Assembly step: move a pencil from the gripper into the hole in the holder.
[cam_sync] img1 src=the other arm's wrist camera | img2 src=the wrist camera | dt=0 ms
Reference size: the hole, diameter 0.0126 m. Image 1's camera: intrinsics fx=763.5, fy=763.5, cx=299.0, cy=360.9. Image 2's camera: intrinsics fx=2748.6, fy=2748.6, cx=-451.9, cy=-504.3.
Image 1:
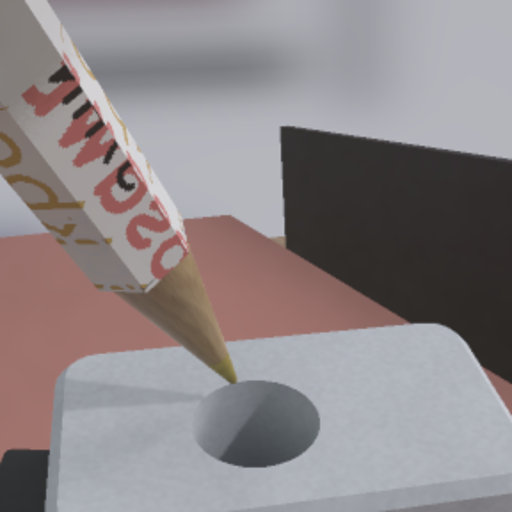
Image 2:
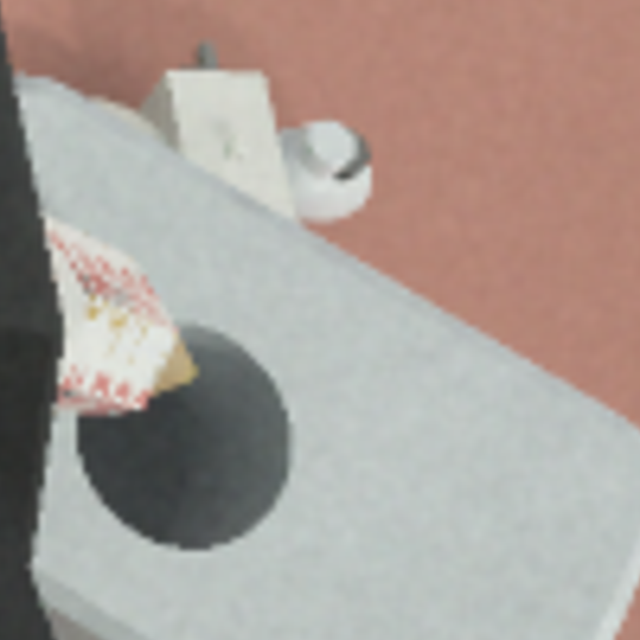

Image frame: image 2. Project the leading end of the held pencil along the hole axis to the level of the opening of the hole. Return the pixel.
(177, 376)
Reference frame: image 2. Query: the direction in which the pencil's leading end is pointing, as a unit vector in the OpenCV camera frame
[0.44, 0.36, 0.82]
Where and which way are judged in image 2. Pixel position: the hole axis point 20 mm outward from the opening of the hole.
(265, 405)
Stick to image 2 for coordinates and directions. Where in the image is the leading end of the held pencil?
(188, 371)
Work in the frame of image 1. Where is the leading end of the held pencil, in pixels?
(233, 380)
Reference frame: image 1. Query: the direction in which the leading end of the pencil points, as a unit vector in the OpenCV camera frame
[0.31, 0.54, 0.79]
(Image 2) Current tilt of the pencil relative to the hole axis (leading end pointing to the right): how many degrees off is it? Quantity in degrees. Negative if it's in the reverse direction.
26
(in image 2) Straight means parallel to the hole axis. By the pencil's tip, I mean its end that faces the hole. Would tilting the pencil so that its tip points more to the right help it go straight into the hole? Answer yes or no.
no
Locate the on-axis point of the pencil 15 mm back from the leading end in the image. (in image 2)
(117, 343)
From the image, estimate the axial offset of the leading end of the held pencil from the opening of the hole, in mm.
3.2
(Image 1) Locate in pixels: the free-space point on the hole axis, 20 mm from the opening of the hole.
(253, 239)
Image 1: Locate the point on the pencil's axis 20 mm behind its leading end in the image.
(135, 246)
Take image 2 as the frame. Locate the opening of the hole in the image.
(183, 434)
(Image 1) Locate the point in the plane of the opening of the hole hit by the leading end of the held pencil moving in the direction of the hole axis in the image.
(234, 405)
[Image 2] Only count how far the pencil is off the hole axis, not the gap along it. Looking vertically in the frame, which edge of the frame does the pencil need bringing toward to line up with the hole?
The bottom edge
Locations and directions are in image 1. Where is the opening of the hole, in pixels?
(255, 421)
